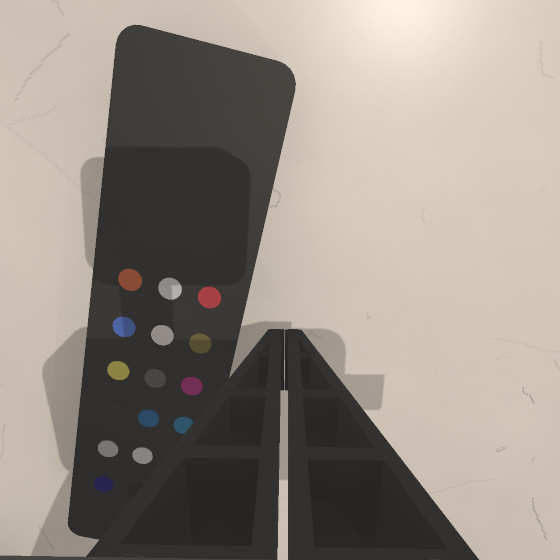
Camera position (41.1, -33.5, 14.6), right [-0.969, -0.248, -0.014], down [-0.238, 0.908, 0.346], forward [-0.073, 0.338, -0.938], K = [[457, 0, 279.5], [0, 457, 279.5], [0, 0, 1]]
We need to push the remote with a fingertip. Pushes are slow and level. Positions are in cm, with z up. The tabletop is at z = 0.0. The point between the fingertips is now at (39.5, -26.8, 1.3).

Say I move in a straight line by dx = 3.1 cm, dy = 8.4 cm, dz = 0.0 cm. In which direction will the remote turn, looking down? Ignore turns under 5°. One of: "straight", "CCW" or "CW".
CW

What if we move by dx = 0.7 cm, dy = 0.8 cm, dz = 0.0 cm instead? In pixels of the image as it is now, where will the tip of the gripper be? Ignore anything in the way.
(258, 352)
